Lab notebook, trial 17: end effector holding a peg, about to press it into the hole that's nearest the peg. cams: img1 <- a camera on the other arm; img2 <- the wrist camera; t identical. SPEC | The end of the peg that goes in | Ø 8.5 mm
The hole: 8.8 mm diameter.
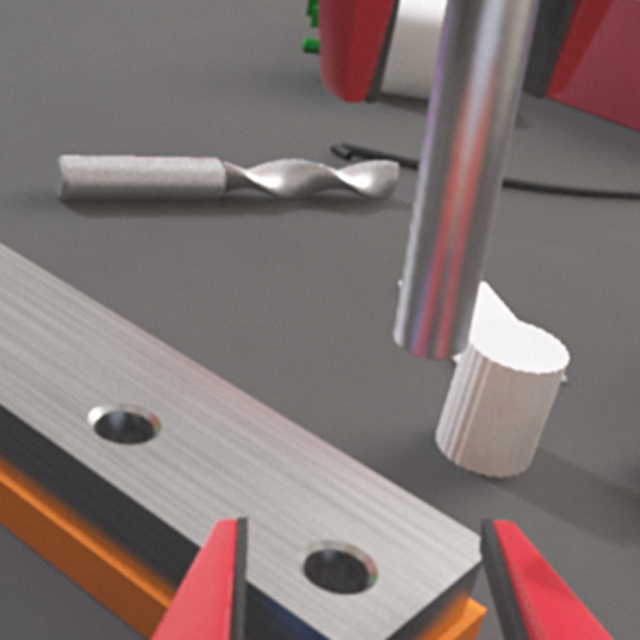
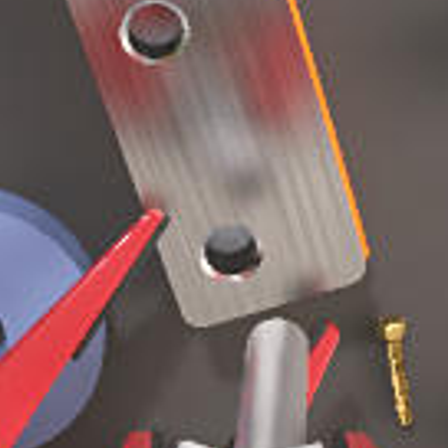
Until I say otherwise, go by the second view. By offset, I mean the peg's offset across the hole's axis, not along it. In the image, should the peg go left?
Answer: Yes

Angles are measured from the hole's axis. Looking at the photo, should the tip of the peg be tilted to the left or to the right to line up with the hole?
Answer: To the left.
